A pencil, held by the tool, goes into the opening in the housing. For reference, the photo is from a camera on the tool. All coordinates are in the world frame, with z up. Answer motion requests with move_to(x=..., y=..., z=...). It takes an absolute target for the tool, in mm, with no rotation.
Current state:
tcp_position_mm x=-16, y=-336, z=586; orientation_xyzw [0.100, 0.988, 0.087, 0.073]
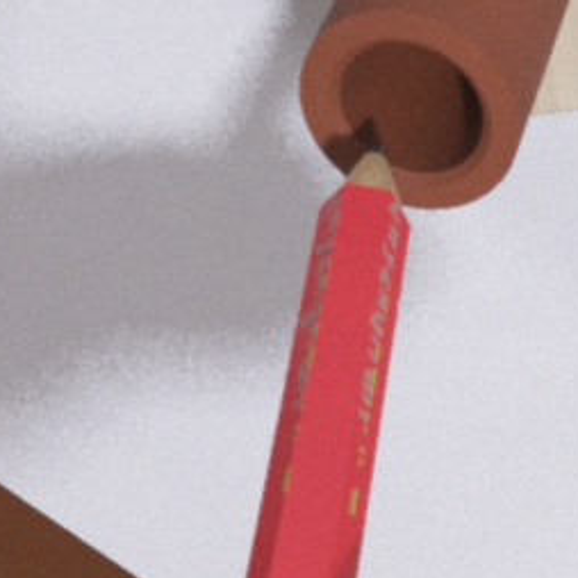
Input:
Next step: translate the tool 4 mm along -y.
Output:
move_to(x=-16, y=-340, z=586)
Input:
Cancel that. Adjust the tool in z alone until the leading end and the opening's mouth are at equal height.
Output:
move_to(x=-16, y=-336, z=582)
